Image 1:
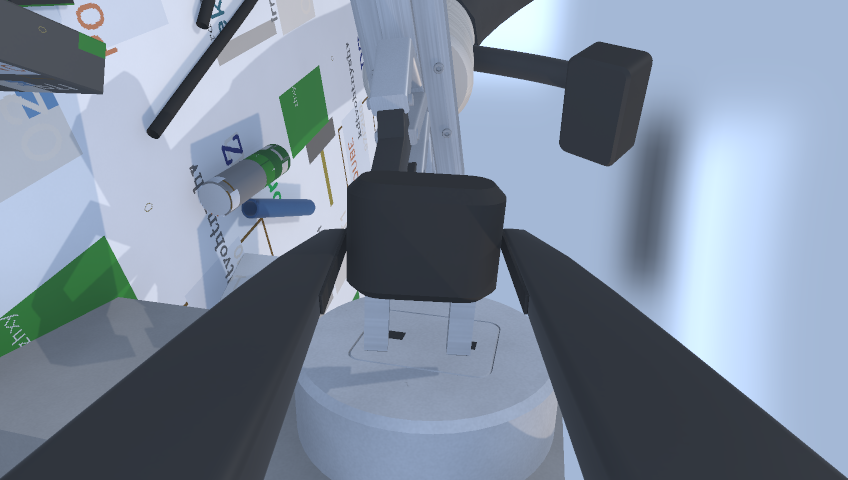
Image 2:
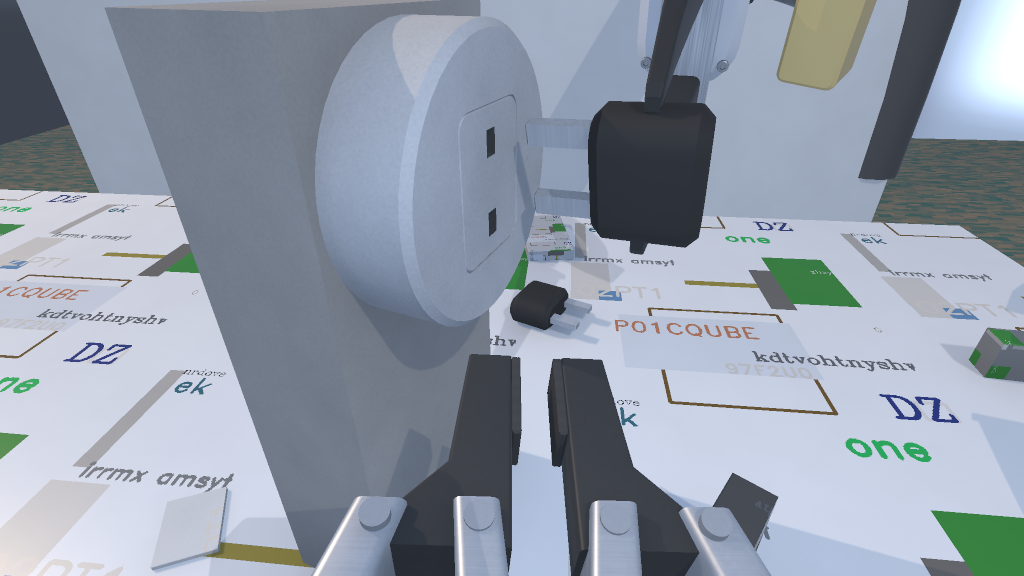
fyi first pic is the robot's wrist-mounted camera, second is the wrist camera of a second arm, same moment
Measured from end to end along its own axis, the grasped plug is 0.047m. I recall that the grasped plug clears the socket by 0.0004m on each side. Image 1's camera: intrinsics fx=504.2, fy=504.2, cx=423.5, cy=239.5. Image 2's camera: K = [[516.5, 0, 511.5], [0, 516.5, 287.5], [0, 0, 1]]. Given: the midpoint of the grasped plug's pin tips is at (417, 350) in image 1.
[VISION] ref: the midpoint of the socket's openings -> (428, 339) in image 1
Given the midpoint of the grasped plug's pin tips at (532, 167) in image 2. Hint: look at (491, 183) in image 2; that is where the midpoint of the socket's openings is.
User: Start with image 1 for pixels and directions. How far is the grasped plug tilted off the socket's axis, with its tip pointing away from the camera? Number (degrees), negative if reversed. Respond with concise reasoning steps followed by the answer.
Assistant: If it were straight, the grasped plug would be seen about 60° from end-on
It's seen about 57° from end-on
Its rear end leans 60 - 57 = 3° towards the camera, so its tip points away from the camera
=> 3
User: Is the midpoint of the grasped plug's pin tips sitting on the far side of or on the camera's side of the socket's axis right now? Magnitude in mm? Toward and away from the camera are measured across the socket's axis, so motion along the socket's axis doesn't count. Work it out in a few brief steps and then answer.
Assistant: Image 1: tip at (417, 350), socket at (428, 339)
Image 2: tip at (532, 167), socket at (491, 183)
Let g be the gap along the axis, d the offset away from image 1's camera, and s the offset to the right in image 1
s ≈ -3.1 mm
In image 1 it looks -2.9 mm out along the axis: 0.87 g + 0.49 d + 0.01 s = -2.9
In image 2 it looks 10.8 mm out along the axis: 0.91 g - 0.35 d - 0.24 s = 10.8
Solving: g = 5.2 mm, d = -15.1 mm
=> Camera's side, 15.1 mm
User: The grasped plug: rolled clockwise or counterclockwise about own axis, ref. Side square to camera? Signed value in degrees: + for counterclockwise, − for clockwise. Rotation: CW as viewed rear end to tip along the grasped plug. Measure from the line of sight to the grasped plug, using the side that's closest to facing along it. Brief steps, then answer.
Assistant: Across its tip, its midline runs from (364, 347) to (469, 352)
Square to the camera, that would run from (364, 346) to (469, 353)
So it's rolled about 1° counterclockwise
=> 1
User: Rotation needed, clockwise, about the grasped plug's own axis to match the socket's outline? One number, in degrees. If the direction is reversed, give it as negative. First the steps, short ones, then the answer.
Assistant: Across its tip, its midline runs from (364, 347) to (469, 352)
Matched to the socket, that would run from (367, 340) to (469, 359)
So it's rolled about 13° counterclockwise
=> 13
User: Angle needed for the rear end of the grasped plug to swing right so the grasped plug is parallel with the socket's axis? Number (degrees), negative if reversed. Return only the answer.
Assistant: -2
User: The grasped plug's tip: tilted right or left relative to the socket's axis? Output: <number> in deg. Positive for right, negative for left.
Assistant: -2
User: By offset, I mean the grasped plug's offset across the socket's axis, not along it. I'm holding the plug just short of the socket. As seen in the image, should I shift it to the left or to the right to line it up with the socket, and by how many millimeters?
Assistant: To the right, 3.1 mm
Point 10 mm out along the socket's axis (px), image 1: (428, 309)
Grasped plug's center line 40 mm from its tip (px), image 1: (425, 208)
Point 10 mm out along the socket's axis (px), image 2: (526, 189)
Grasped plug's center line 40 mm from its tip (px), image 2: (677, 178)
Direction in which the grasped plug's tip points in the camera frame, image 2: [-0.92, -0.15, 0.35]
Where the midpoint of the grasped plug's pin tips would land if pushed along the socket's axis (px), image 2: (515, 165)
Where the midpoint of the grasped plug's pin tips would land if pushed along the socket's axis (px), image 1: (416, 367)
